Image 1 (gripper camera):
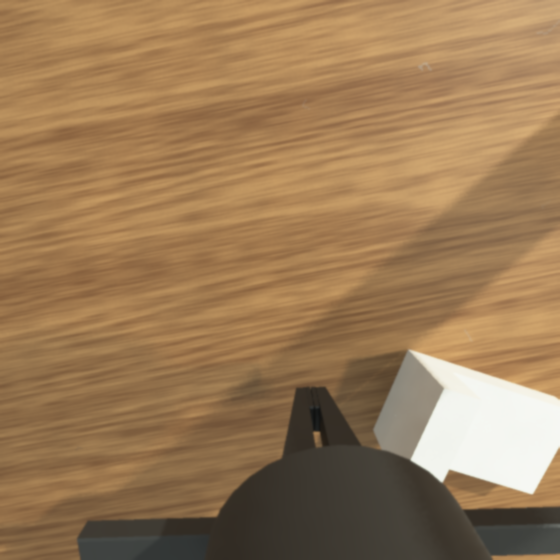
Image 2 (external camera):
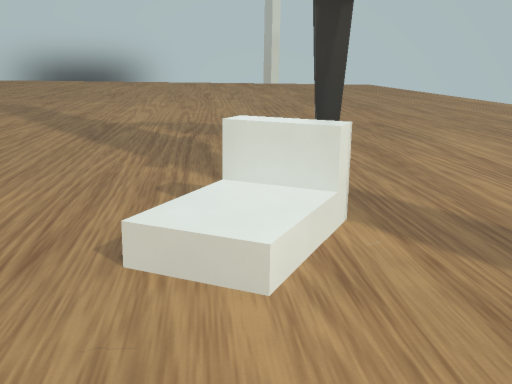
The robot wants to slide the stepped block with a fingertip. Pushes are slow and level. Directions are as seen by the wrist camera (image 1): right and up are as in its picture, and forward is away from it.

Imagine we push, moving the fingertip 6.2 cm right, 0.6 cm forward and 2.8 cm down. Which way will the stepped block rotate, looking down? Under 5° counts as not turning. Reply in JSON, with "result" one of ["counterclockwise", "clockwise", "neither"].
{"result": "counterclockwise"}

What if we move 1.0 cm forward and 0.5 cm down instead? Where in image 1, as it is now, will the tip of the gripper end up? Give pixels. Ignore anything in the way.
(308, 401)

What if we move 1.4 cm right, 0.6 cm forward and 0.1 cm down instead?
(339, 394)

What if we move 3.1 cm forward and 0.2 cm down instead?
(305, 382)

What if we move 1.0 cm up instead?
(310, 374)

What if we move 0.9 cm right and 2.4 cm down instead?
(330, 453)
